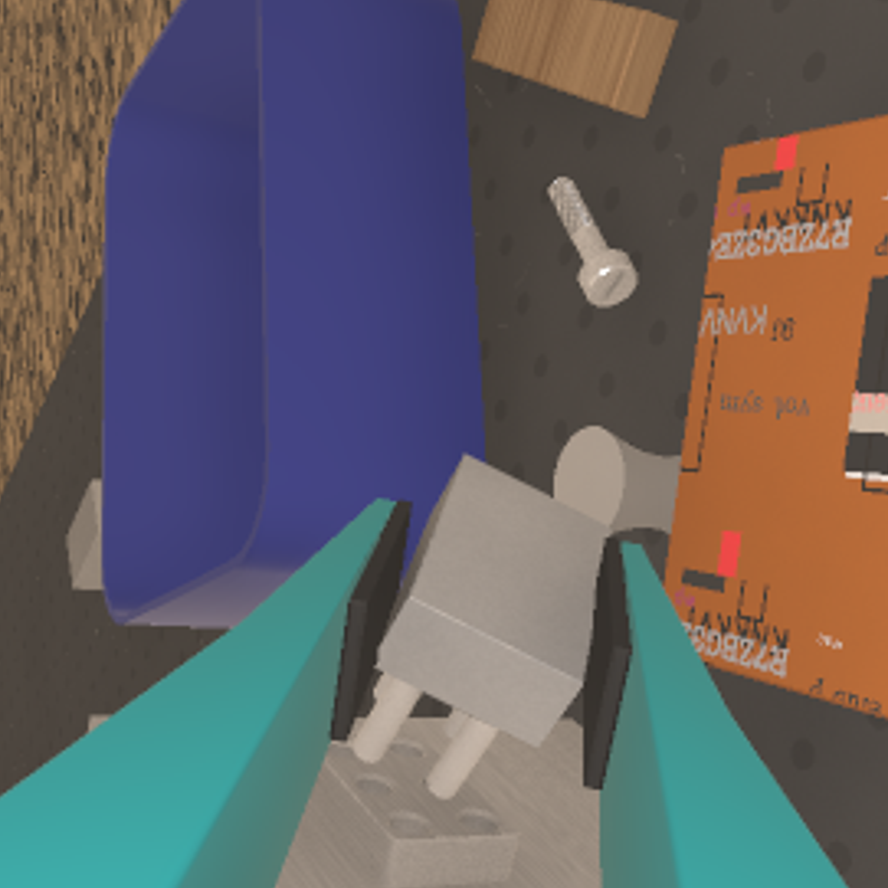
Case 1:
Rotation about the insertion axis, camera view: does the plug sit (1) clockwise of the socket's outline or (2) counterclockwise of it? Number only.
1
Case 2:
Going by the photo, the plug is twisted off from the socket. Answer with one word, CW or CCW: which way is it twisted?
CW
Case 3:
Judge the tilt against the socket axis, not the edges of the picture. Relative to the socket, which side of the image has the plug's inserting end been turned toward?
Left
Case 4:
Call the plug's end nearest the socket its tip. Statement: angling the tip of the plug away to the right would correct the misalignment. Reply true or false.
true
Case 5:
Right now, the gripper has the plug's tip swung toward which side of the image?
Left
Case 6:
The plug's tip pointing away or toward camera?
away
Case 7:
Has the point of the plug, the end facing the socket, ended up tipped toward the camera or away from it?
Away from it
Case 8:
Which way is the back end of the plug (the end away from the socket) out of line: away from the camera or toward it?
Toward it
